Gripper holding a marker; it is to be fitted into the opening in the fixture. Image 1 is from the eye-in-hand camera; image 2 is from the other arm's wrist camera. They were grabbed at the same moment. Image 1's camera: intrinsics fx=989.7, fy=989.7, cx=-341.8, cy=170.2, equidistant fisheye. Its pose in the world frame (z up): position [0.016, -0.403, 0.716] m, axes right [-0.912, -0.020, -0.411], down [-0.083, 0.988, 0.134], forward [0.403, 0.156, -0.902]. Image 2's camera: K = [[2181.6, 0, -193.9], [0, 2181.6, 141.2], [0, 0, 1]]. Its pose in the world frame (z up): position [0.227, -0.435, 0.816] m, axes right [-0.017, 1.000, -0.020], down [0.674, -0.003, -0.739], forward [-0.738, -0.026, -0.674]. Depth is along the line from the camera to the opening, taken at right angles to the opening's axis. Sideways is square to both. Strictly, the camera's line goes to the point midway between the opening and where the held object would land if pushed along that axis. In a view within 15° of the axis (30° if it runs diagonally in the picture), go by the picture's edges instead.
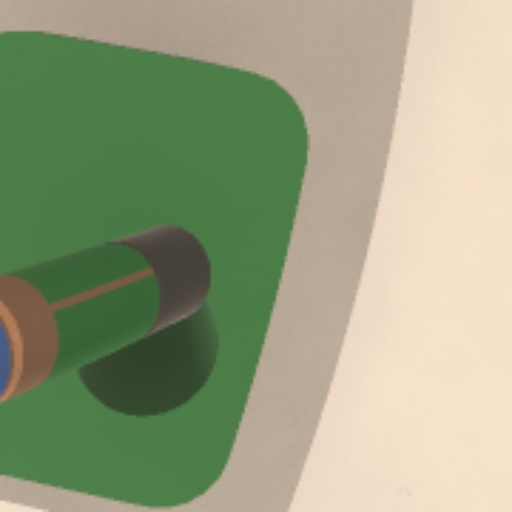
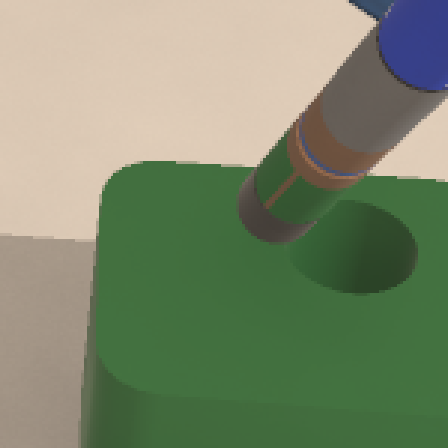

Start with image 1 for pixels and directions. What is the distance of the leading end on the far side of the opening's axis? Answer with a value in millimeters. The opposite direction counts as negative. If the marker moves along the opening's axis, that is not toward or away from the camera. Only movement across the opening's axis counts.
-10.1

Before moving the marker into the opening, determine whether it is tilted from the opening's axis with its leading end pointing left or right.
right

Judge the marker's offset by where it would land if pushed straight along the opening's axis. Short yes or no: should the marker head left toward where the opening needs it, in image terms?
Yes

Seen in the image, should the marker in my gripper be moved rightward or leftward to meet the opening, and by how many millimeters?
Leftward, 5.6 mm
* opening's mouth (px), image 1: (146, 346)
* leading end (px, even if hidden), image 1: (173, 270)
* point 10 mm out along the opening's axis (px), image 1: (150, 371)
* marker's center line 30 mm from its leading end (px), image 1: (30, 326)
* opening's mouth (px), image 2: (350, 245)
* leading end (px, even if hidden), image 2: (274, 207)
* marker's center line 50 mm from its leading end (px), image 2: (363, 112)
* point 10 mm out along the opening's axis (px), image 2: (360, 195)
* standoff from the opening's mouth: 6.4 mm
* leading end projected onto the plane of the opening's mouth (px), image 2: (269, 238)
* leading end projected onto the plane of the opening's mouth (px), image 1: (169, 259)

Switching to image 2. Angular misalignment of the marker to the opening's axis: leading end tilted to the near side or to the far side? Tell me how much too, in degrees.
far side, 31°
